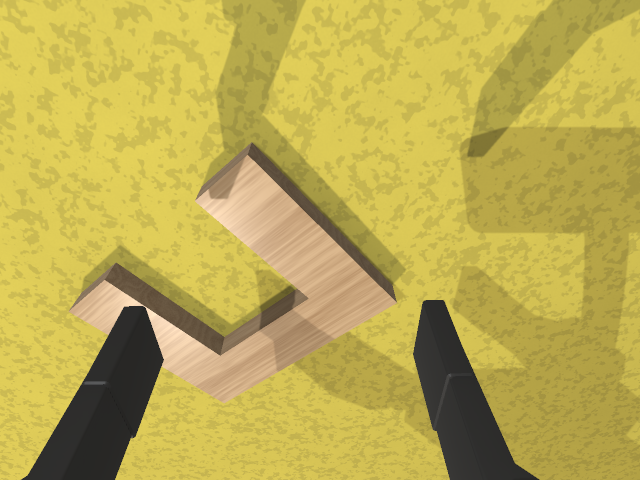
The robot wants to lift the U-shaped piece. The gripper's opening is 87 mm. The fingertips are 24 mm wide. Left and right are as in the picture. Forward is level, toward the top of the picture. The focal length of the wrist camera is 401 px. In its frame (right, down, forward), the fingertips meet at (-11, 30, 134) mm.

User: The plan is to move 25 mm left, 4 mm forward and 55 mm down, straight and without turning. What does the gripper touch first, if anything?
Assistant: The U-shaped piece

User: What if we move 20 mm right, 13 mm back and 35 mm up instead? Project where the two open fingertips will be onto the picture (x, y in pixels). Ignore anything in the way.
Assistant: (197, 459) and (506, 452)

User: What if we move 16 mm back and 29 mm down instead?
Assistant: (186, 307) and (396, 303)
